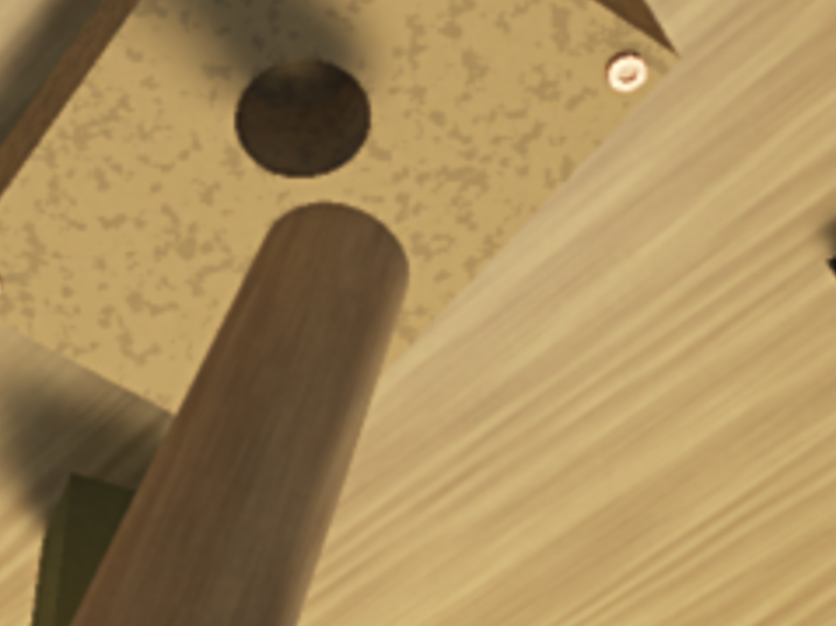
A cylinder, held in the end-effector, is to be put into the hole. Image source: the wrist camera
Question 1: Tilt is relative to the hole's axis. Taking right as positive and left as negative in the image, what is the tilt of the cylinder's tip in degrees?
16°
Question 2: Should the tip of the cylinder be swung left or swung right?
It should be swung left.
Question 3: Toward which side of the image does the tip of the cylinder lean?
Right
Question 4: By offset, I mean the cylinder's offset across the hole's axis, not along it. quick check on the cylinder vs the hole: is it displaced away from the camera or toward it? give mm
away from the camera, 5.7 mm
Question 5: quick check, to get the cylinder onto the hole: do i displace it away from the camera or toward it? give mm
toward the camera, 5.7 mm
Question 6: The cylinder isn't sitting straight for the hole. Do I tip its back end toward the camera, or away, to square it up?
Away
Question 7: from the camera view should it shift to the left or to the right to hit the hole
to the left
